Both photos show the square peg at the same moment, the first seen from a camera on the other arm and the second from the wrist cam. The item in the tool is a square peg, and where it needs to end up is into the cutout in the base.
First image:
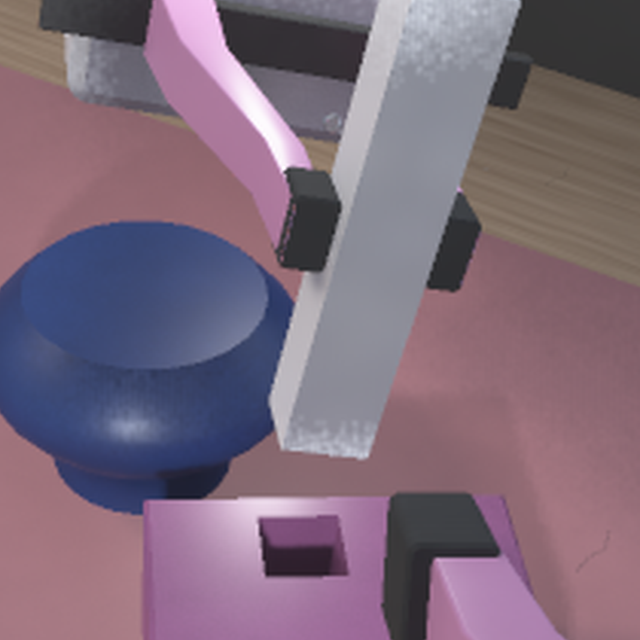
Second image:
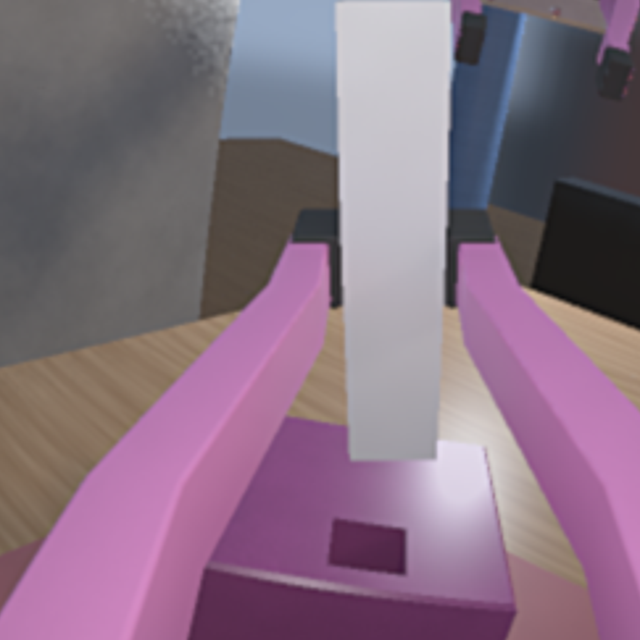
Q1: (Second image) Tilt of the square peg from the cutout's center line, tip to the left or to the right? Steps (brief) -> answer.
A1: Tip at (393, 433)
50 mm back along its center line: (393, 228)
If it were straight, that would be at (437, 220)
The difference has a component of 40.2 px to the left
At about 5.09 px/mm, that's 40.2 / 5.09 = 7.9 mm
Its upper end leans asin(7.9 / 50) = 9° that way, so its tip points to the right
Final answer: Right
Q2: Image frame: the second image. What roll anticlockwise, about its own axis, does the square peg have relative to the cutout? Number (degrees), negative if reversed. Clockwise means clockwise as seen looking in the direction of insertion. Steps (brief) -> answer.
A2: Across its tip, its midline runs from (351, 433) to (435, 433)
Matched to the cutout, that would run from (351, 432) to (435, 433)
So it's rolled about 1° anticlockwise
Final answer: +1
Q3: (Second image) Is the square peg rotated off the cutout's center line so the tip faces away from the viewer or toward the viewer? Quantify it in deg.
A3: Away, 10 deg
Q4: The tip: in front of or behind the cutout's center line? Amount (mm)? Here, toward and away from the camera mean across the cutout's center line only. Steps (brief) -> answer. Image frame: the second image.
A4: The second image: tip at (393, 433), cutout at (368, 546)
The first image: tip at (317, 429), cutout at (302, 545)
Let g be the gap along the axis, d the offset away from the second image's camera, and s the offset to the right in the second image
s ≈ 0.1 mm
In the second image it looks 26.1 mm out along the axis: 0.78 g + 0.63 d = 26.1
In the first image it looks 25.0 mm out along the axis: 0.69 g - 0.72 d - 0.08 s = 25.0
Solving: g = 34.7 mm, d = -1.5 mm
Final answer: In front, 1.5 mm
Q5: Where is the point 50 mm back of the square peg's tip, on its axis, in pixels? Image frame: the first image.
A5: (383, 212)
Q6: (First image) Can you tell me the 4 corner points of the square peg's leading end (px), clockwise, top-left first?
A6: (268, 400), (350, 410), (367, 459), (281, 449)
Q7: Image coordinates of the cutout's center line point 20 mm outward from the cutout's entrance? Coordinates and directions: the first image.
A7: (311, 483)
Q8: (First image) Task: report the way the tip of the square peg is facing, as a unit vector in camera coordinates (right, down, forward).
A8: [-0.19, 0.78, 0.60]
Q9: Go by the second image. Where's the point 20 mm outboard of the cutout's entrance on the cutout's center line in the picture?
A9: (382, 482)
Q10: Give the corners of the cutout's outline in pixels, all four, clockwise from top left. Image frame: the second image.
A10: (333, 517), (406, 528), (407, 576), (327, 565)
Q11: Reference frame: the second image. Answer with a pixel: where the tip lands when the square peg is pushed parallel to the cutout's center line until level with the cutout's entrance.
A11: (368, 550)
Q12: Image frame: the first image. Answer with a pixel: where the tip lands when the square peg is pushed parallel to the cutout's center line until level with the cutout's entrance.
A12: (301, 541)
